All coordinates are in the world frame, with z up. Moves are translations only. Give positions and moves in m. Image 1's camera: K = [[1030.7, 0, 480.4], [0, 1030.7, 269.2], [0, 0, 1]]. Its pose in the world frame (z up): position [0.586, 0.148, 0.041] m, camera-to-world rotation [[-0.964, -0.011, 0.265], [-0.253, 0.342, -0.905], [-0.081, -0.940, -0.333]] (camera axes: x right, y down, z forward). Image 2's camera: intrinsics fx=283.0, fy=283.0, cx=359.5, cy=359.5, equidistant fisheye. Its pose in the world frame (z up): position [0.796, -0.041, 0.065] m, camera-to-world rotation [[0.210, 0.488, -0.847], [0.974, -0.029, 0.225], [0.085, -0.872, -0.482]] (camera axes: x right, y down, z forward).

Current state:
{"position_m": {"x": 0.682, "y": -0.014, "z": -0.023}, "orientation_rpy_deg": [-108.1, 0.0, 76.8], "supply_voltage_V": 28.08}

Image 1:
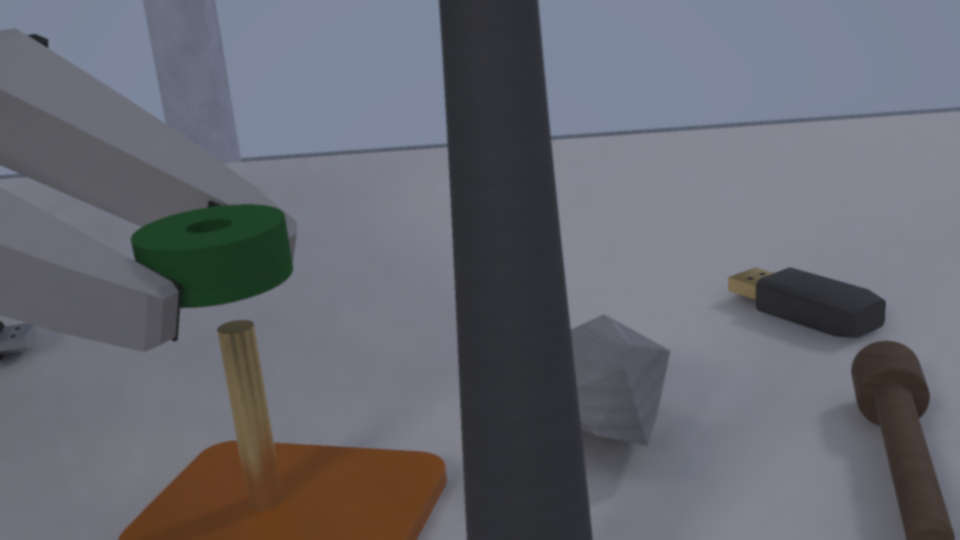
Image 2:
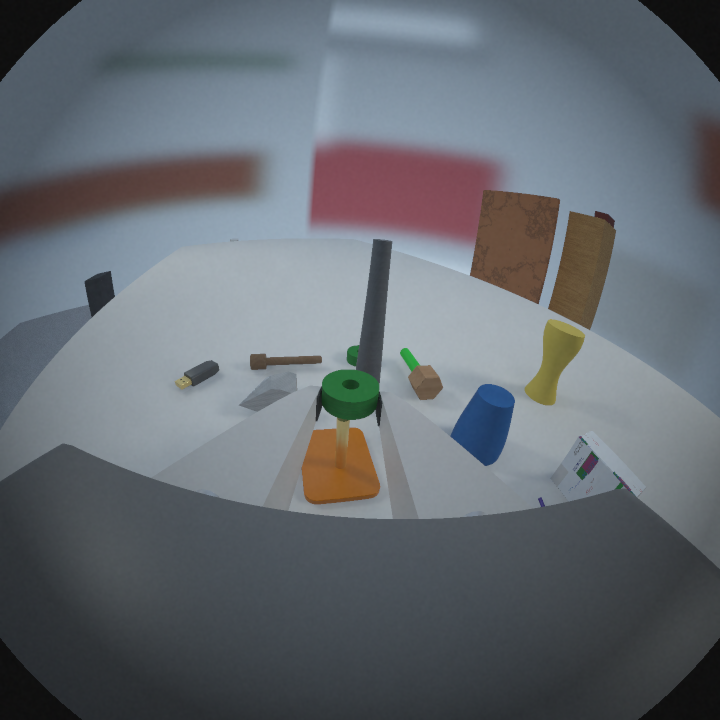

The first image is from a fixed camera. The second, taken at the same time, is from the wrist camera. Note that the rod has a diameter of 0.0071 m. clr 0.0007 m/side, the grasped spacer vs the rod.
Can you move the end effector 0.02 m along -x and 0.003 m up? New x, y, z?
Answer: {"x": 0.662, "y": -0.014, "z": -0.020}
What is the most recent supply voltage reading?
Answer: 28.08 V
